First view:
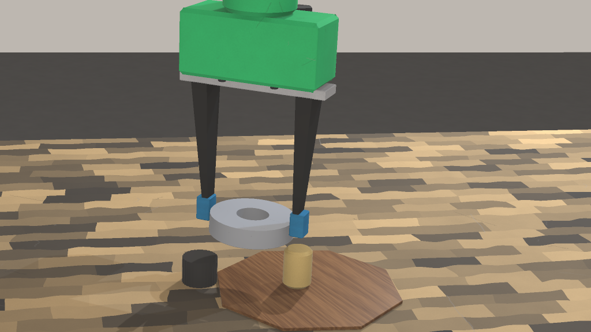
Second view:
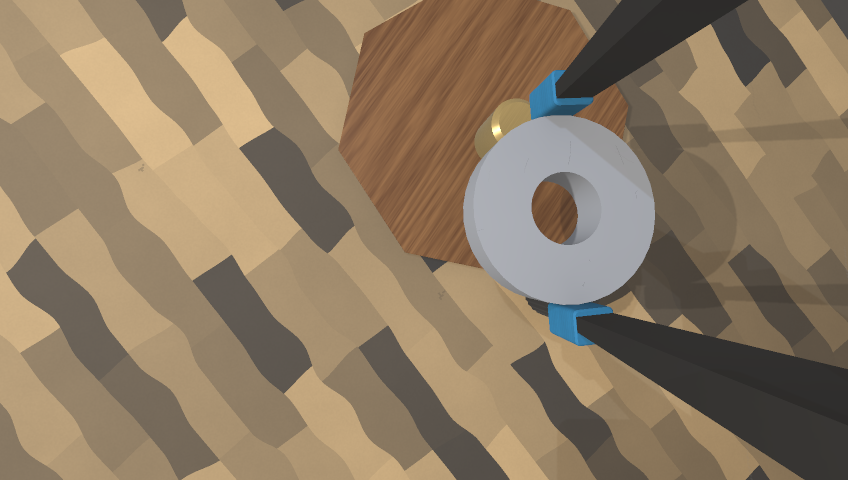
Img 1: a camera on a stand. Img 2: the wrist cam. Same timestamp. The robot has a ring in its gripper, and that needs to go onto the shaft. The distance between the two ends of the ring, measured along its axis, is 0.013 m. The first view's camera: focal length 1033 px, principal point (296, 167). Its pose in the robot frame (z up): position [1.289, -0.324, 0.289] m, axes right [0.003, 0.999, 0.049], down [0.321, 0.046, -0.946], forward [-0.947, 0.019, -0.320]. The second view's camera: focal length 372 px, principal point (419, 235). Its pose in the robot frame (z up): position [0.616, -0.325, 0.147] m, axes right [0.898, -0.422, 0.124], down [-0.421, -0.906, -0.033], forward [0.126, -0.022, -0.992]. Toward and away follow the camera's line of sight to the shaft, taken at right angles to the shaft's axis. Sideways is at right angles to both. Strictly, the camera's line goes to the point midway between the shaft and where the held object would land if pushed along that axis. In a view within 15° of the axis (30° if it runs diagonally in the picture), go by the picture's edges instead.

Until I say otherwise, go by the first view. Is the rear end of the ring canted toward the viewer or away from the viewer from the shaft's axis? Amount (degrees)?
Toward, 0.5°
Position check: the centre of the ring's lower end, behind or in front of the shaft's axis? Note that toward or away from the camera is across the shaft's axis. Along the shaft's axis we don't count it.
Behind
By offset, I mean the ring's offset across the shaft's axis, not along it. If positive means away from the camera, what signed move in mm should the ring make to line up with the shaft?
-7.8 mm
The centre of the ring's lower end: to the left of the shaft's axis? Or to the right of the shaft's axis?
Left
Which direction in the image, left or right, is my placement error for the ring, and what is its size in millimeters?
Left, 30.9 mm
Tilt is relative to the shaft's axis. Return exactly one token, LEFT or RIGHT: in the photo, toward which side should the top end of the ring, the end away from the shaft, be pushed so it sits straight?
LEFT
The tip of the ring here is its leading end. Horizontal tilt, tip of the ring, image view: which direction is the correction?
Right
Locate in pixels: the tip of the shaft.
(298, 248)
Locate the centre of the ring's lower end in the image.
(251, 232)
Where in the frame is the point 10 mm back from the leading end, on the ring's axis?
(252, 217)
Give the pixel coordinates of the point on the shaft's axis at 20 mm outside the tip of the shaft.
(300, 219)
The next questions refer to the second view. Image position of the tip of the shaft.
(519, 123)
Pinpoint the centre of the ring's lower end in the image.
(546, 214)
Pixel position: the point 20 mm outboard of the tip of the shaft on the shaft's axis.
(547, 99)
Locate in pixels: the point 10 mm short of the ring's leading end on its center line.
(562, 209)
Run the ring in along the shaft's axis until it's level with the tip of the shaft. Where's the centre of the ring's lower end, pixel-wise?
(538, 215)
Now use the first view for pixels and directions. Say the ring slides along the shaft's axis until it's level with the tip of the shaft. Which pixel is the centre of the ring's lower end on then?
(250, 241)
